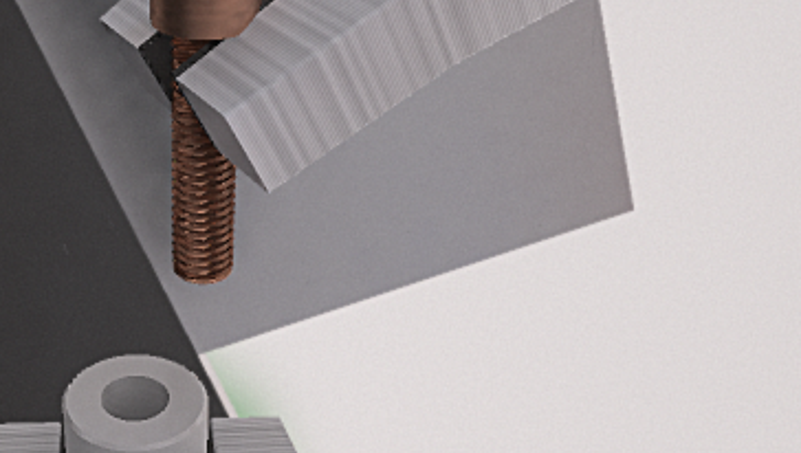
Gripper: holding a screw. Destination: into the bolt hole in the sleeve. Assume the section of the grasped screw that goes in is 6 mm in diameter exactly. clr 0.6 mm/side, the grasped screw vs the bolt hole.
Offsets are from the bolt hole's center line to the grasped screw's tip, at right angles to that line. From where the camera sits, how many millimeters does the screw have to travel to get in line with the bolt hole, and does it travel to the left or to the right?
6.9 mm, to the left
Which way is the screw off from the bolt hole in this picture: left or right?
right
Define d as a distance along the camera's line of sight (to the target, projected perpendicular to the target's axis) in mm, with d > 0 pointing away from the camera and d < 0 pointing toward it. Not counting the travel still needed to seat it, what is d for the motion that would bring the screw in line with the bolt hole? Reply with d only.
-1.2
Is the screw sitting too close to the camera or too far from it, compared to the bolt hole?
Too far
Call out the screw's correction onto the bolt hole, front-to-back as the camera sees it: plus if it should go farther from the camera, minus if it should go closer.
-1.2 mm
